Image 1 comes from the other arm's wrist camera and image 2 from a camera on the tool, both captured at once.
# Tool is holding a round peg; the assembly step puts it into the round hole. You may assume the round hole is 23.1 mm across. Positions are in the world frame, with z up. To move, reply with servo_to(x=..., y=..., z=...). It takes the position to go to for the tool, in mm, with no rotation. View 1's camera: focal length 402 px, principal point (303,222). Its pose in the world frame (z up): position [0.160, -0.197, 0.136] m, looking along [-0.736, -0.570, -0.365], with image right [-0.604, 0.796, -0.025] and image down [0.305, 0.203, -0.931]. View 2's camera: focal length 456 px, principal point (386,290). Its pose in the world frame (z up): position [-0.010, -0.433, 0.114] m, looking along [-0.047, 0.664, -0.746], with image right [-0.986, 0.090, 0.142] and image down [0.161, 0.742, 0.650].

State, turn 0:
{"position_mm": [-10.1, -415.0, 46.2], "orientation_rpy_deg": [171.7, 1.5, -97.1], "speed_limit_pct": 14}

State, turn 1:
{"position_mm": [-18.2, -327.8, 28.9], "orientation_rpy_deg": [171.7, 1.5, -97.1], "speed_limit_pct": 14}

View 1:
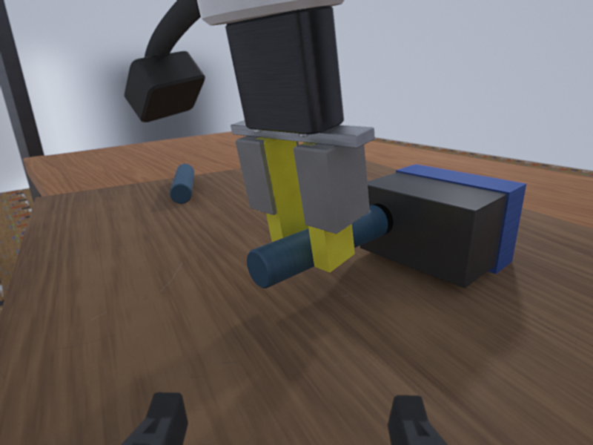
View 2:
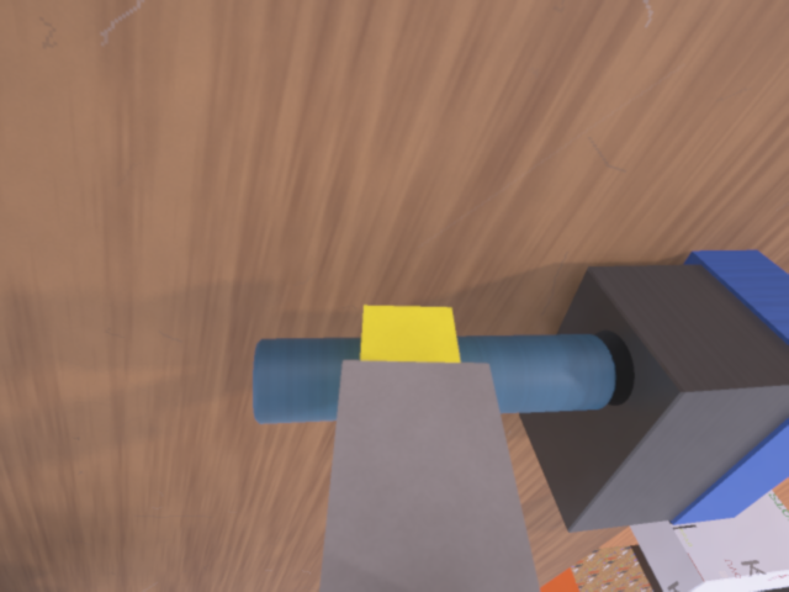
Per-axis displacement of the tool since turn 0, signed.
[-8.1, 87.2, -17.3]
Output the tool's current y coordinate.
-327.8 mm
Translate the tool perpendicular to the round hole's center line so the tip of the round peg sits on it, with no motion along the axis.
servo_to(x=-18.3, y=-328.2, z=28.2)
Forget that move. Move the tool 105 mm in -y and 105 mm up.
servo_to(x=-18.2, y=-432.8, z=133.9)
